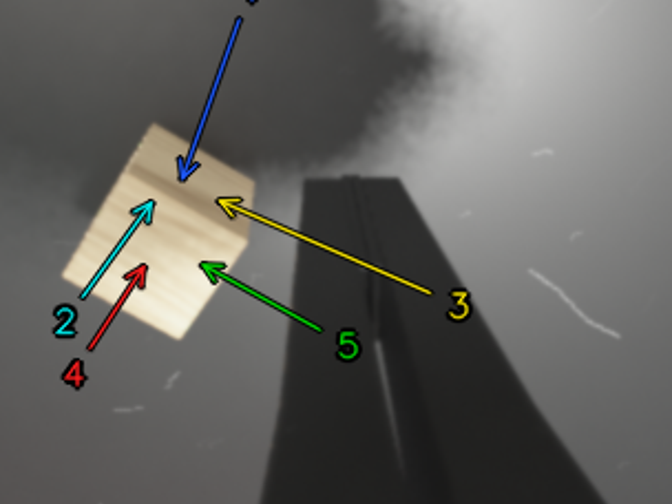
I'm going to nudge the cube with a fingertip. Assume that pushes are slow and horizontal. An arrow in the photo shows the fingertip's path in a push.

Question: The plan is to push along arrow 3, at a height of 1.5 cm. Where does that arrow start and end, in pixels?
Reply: From (430, 293) to (220, 201)

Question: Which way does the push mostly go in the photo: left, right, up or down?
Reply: left

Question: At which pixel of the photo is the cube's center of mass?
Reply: (165, 225)

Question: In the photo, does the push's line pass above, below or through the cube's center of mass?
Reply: Above it

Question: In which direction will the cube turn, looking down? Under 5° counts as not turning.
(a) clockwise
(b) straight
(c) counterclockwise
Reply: c
